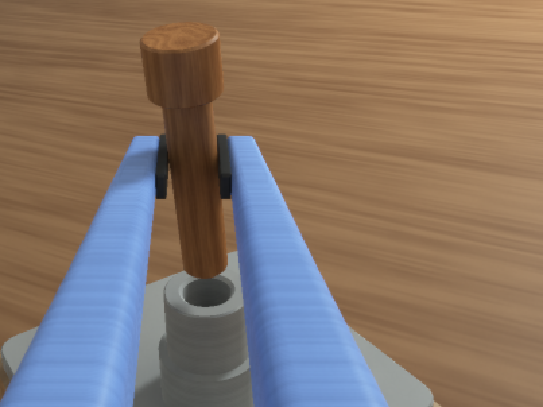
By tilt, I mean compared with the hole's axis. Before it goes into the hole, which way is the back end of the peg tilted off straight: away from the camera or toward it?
The back end is tilted 5° toward the camera.
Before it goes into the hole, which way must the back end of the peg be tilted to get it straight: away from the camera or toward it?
The back end must be tilted 5° away from the camera.
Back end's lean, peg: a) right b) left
b
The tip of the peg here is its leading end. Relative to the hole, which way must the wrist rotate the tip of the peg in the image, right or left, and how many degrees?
Left, 3 degrees
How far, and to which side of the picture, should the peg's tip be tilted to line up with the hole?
3° to the left
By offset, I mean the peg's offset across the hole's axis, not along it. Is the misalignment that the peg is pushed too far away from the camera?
No
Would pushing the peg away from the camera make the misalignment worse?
No
